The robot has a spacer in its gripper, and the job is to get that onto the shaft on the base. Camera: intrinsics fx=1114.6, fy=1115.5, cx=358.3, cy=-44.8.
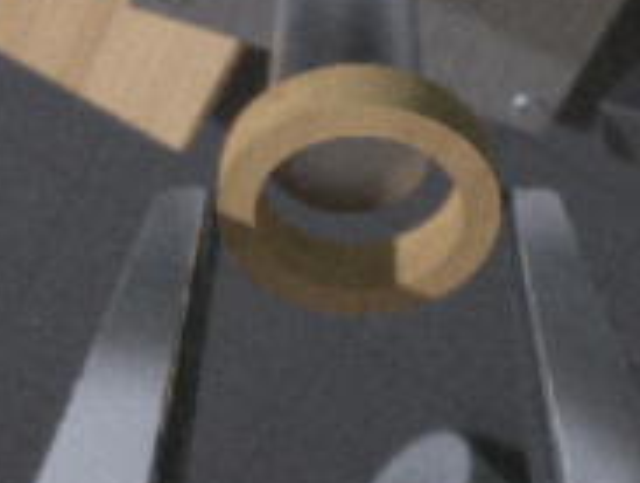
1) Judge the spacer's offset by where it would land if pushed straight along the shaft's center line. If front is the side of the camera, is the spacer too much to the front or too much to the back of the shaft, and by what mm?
Too much to the back, 1.5 mm.
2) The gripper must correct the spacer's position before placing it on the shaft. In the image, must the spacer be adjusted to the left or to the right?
To the left
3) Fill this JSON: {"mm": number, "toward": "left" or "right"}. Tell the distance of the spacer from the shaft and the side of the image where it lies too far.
{"mm": 1.3, "toward": "right"}
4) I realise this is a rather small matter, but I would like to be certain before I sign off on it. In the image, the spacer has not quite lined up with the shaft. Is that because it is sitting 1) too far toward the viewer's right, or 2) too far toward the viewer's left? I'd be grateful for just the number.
1
